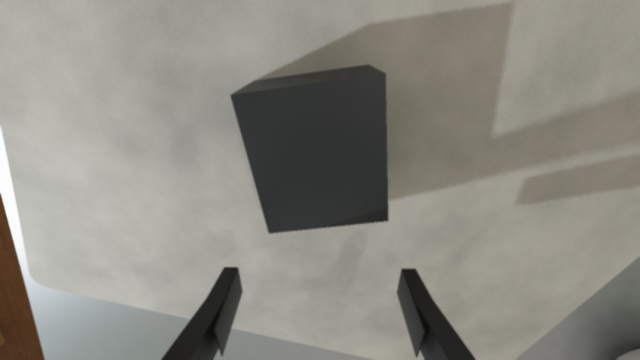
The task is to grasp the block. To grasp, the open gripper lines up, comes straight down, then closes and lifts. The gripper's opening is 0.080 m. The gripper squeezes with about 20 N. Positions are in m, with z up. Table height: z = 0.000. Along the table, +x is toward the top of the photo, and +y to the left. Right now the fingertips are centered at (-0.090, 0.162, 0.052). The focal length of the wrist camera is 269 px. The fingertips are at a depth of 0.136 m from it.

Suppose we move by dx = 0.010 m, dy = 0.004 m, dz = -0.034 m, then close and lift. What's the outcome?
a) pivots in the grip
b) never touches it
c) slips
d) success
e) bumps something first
b

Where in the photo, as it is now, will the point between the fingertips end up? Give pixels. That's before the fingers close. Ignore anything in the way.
(313, 224)

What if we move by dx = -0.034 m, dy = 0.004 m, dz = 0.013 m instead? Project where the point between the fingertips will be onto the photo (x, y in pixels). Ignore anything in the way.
(312, 347)

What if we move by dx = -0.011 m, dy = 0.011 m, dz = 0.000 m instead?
(298, 294)
